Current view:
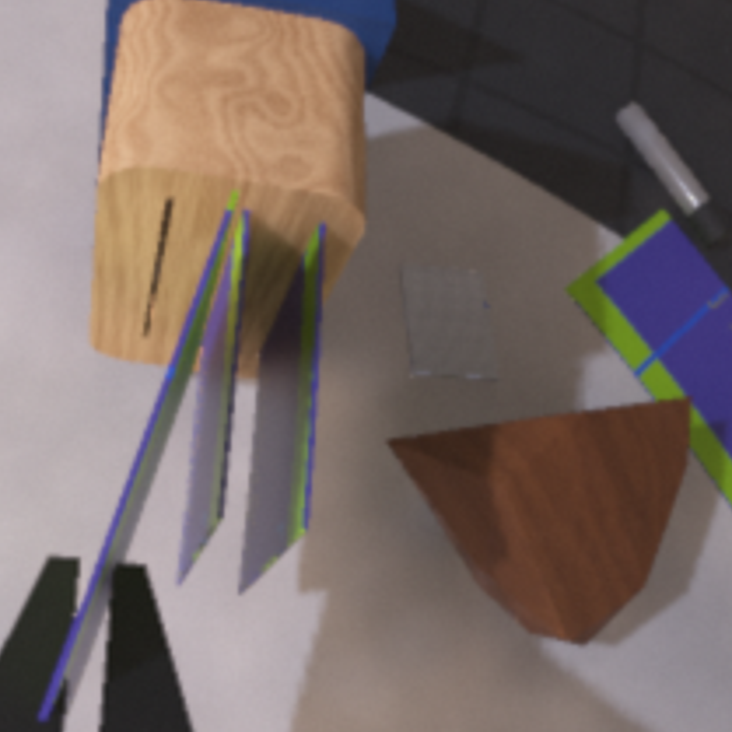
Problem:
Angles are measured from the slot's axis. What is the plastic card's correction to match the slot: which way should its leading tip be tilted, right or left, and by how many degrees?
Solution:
Left, 12.2 degrees
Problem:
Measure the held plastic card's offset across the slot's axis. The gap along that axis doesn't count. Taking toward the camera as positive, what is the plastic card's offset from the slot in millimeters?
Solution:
17.9 mm
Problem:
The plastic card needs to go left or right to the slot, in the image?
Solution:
Left
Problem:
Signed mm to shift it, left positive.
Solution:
9.8 mm
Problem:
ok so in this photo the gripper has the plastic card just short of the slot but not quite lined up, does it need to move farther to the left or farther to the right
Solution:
farther to the left
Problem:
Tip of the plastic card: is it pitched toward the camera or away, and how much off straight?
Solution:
Away, 4.3°
